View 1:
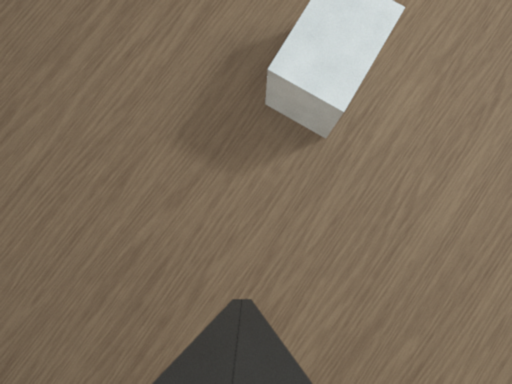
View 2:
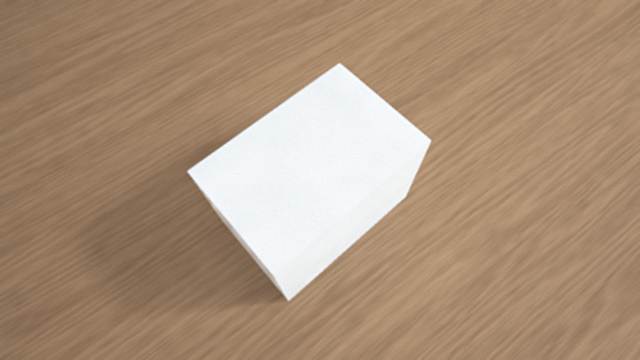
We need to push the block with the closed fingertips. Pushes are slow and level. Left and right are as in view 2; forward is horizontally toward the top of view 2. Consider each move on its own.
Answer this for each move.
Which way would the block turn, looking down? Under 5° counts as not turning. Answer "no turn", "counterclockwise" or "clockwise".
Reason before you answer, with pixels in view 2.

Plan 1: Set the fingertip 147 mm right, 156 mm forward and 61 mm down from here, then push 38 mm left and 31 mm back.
Center of mass: [313, 186]
Path: [428, 95] to [341, 159]
Looking along the push, its line passes 7 mm left of the center of mass.
Pushing on the left turns it clockwise.
Answer: clockwise

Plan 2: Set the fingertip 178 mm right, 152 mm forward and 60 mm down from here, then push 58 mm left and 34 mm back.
Center of mass: [313, 186]
Path: [503, 101] to [370, 174]
Looking along the push, its line passes 17 mm left of the center of mass.
Pushing on the left turns it clockwise.
Answer: clockwise
